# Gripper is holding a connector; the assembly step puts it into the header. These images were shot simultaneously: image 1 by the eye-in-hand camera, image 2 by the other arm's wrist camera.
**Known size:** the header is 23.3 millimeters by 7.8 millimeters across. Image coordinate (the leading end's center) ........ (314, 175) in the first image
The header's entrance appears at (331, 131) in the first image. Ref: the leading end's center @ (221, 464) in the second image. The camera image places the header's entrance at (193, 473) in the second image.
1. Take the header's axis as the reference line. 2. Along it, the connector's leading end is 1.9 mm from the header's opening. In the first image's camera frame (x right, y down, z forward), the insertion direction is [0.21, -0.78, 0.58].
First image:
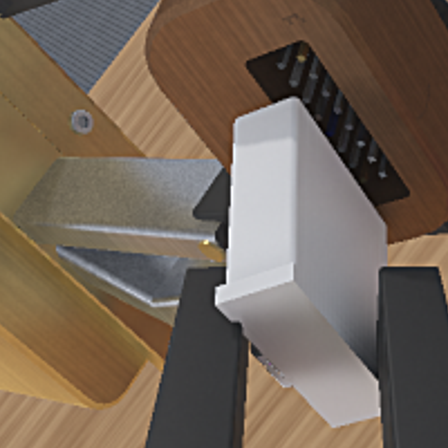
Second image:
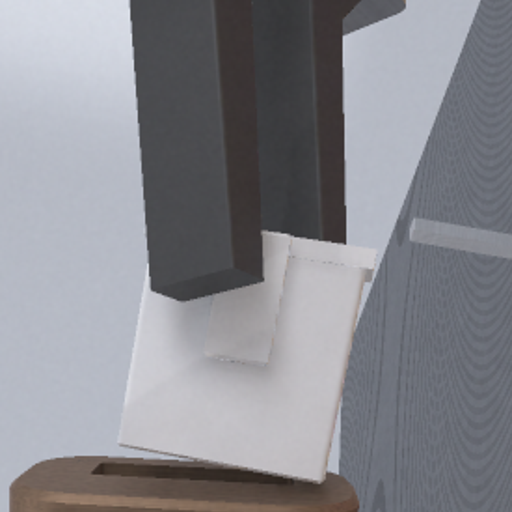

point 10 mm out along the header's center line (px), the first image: (312, 198)
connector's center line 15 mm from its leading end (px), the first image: (314, 283)
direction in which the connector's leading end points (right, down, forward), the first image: [0.01, -0.82, 0.58]
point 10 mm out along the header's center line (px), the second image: (197, 386)
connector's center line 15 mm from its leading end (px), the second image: (246, 328)
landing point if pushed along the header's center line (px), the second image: (220, 481)
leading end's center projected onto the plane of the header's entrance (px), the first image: (317, 162)
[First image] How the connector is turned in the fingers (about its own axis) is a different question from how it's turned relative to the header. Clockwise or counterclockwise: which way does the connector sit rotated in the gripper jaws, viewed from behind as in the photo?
Counterclockwise
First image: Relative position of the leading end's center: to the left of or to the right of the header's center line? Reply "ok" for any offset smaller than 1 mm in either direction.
ok
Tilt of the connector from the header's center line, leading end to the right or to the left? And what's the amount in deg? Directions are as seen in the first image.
12 degrees left
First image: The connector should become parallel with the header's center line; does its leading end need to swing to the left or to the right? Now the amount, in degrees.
12 degrees right
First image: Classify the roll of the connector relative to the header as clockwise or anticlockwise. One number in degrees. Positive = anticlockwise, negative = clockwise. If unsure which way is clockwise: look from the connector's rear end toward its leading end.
-5
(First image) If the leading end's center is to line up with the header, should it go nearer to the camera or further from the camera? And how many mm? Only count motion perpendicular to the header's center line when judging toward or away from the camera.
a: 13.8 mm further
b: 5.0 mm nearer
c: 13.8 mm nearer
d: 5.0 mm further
b
